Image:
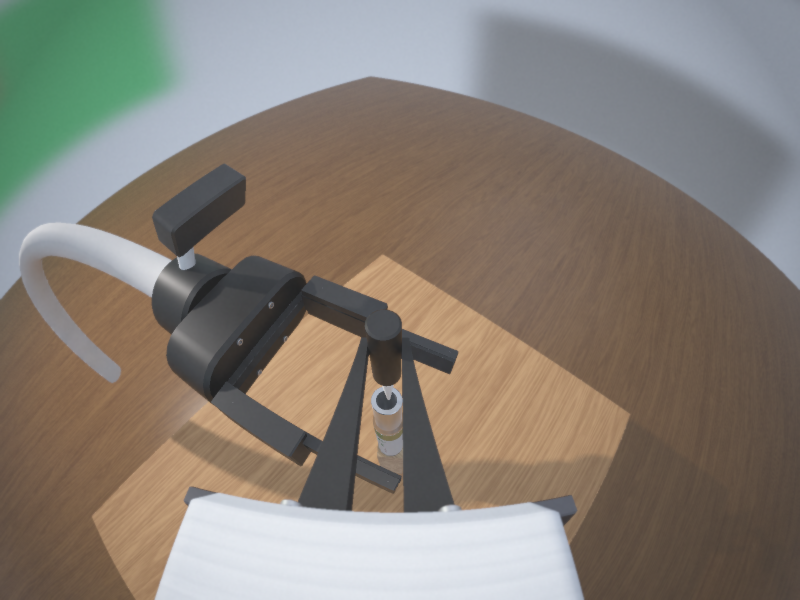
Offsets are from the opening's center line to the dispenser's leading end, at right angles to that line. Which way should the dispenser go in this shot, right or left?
It should go left.
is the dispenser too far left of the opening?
no
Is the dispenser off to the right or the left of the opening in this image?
The right
